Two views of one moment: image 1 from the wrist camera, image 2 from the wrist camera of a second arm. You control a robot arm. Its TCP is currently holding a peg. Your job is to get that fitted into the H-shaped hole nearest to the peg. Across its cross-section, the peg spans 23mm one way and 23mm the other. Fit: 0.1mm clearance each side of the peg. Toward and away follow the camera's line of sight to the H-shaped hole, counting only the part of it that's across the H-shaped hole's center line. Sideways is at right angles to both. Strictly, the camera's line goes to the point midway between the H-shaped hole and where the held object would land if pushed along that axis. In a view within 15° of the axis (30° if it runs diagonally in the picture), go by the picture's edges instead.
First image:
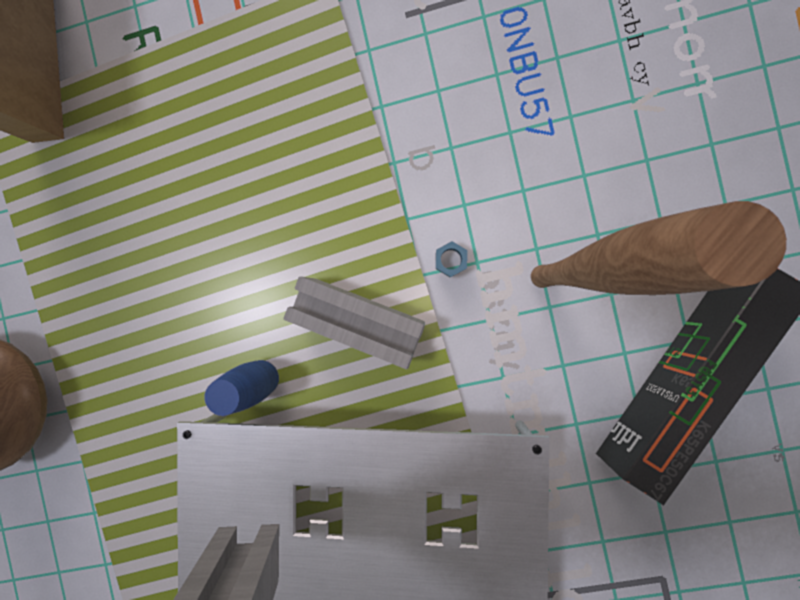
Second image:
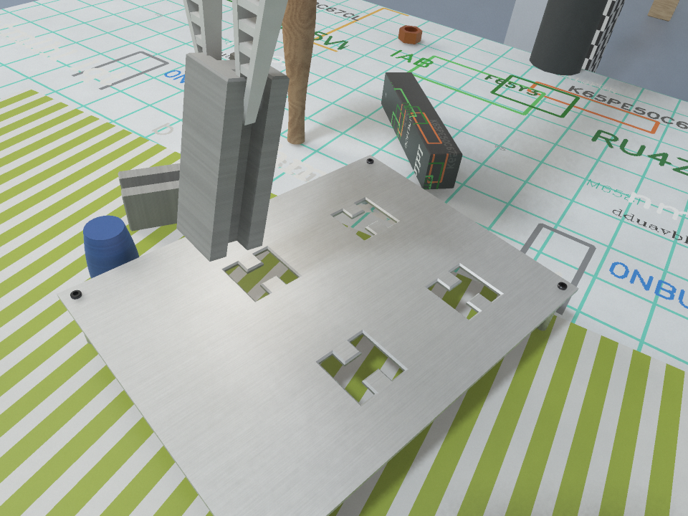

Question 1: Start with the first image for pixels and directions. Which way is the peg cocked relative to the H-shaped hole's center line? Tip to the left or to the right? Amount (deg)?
left, 9.5°
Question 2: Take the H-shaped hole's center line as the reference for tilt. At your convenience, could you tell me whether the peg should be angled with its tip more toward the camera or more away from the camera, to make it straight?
Toward
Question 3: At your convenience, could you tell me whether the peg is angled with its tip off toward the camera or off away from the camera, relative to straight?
Away
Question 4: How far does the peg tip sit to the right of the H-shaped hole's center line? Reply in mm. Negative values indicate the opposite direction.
-16.2
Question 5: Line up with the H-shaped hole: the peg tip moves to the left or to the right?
right
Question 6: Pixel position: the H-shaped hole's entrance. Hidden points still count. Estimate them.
(318, 511)
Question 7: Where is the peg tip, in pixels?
(249, 552)
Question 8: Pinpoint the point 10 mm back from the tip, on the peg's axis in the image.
(240, 573)
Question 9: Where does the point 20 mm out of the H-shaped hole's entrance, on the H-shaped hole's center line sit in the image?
(302, 542)
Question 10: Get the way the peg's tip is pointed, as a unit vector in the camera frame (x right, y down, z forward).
[-0.11, -0.01, 0.99]
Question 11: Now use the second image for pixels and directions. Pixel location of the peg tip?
(219, 238)
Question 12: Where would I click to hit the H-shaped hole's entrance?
(261, 272)
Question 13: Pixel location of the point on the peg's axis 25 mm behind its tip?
(225, 181)
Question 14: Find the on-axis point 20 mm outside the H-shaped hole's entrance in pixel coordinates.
(260, 237)
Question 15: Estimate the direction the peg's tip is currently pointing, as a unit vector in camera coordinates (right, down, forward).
[-0.22, 0.80, 0.56]
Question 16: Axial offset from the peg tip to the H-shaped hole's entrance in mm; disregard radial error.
28.7 mm
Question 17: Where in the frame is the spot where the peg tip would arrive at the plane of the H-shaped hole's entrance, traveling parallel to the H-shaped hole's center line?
(224, 290)
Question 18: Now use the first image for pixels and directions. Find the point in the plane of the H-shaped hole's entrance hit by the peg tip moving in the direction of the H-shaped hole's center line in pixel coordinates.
(280, 508)
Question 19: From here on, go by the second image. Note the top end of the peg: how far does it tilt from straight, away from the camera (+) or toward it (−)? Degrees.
6.4°
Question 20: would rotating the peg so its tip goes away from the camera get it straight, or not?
yes
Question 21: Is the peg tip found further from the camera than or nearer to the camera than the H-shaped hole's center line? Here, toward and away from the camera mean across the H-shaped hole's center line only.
nearer
